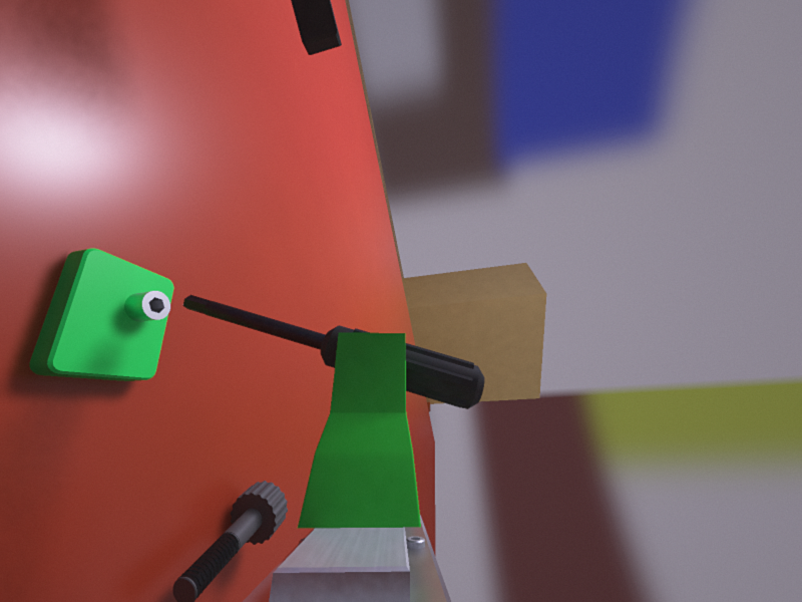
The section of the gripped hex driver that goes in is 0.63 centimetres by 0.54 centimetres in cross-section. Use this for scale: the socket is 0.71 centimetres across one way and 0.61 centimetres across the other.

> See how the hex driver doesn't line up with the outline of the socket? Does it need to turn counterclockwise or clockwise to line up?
counterclockwise
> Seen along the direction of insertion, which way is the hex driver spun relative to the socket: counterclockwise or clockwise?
It's spun clockwise.
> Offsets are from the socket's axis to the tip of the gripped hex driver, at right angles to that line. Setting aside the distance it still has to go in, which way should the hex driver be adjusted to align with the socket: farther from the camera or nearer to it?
Nearer
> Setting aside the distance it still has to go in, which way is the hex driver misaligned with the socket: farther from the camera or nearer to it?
Farther
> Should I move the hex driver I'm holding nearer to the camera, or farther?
I should move it nearer.
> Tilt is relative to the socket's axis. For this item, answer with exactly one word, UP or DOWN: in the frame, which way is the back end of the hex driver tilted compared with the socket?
DOWN
